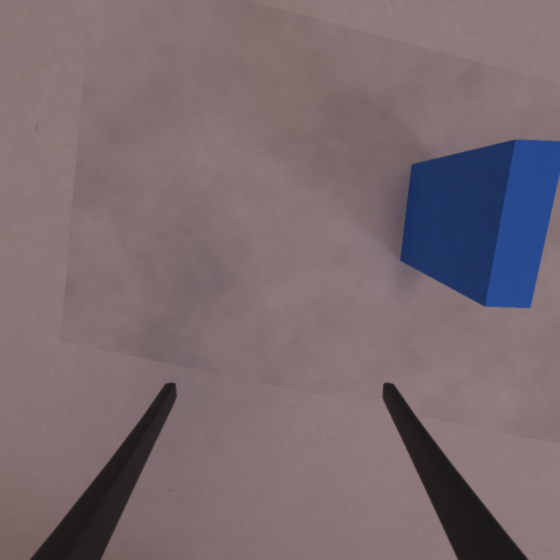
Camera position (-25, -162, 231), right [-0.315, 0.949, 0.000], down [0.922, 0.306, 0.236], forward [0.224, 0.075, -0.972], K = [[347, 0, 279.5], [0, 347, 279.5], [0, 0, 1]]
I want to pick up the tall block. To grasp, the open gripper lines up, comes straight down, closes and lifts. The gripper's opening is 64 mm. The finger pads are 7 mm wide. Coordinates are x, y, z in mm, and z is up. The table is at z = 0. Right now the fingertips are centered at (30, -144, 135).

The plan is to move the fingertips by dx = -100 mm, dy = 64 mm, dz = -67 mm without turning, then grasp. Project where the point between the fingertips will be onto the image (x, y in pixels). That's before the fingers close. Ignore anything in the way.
(486, 158)

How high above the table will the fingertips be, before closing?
68 mm

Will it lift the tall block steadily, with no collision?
Yes.

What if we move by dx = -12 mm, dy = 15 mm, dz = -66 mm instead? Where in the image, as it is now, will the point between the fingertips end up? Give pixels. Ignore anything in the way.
(316, 304)

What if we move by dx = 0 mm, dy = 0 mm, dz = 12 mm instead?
(279, 413)

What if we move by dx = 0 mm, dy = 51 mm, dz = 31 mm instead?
(487, 523)

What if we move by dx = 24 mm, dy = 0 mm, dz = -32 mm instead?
(261, 397)

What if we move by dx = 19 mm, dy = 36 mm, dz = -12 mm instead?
(357, 444)

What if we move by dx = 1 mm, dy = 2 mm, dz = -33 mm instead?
(284, 350)

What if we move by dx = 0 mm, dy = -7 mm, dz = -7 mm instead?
(259, 372)

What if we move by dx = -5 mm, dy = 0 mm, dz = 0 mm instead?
(285, 375)
